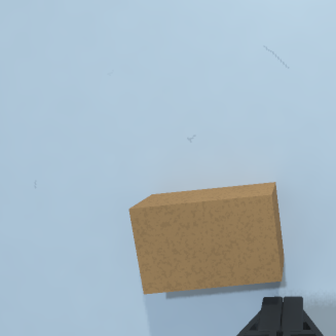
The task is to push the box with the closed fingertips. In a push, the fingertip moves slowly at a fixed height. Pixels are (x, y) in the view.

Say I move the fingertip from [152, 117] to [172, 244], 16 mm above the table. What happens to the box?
It slides, and turns counterclockwise by about 25° (seen from above).
